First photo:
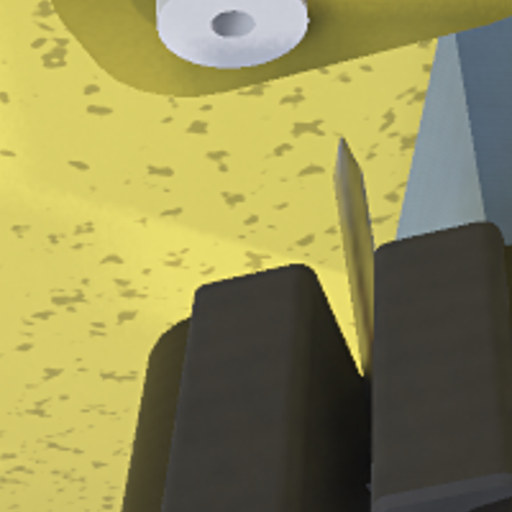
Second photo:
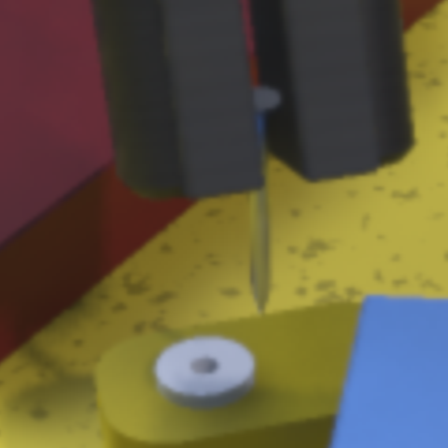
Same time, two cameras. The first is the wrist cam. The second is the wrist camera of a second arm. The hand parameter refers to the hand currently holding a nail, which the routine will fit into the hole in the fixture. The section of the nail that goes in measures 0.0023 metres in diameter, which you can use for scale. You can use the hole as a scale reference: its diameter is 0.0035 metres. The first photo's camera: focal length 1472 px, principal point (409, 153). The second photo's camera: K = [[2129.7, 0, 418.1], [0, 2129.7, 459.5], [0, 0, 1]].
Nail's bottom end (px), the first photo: (342, 137)
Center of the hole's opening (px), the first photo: (233, 24)
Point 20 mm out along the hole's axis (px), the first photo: (247, 248)
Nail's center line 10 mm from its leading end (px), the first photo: (359, 250)
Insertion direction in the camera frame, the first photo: [-0.12, -0.85, 0.52]
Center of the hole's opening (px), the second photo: (204, 365)
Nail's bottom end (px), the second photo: (261, 314)
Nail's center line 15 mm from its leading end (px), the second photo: (259, 203)
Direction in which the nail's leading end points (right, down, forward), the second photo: [-0.03, 0.79, 0.62]
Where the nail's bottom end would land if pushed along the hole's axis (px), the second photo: (266, 379)
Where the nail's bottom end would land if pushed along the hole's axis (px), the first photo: (331, 38)
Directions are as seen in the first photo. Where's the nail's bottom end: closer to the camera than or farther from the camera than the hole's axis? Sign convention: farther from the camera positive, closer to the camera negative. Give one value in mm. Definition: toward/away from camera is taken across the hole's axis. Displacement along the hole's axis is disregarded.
3
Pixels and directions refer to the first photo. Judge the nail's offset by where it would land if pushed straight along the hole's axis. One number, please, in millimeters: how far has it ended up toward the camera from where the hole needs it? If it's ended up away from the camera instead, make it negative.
-3 mm
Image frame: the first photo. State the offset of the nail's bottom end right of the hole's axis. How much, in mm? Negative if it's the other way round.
8
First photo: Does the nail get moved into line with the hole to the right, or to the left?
left
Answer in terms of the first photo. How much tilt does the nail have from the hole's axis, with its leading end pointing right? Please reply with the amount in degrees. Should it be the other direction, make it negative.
-2
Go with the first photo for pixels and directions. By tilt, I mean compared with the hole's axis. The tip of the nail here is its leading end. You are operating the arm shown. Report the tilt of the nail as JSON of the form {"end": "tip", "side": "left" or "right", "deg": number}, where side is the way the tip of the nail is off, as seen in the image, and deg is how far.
{"end": "tip", "side": "left", "deg": 2}
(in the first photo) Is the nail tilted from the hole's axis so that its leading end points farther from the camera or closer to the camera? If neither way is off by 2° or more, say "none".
none
